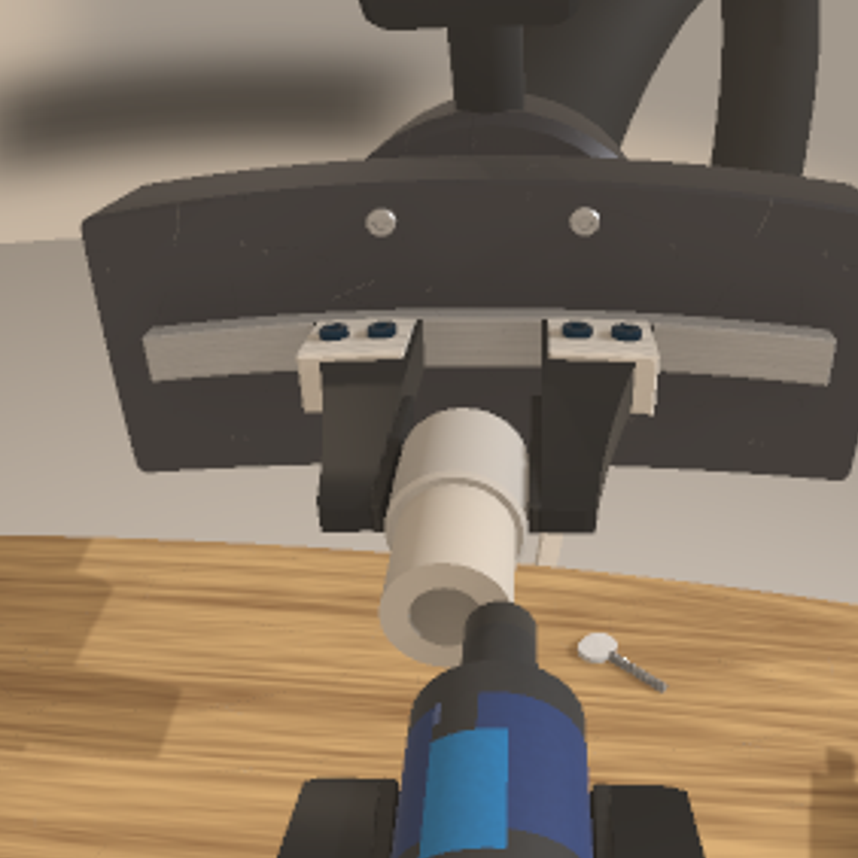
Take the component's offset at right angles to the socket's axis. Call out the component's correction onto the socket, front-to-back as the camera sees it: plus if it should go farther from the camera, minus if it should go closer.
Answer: -0.7 mm
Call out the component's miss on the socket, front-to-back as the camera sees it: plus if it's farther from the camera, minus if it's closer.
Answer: +0.7 mm
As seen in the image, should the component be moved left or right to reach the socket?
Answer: Left
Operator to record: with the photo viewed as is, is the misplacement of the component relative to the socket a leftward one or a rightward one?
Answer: Rightward
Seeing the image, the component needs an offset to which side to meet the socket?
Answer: The left
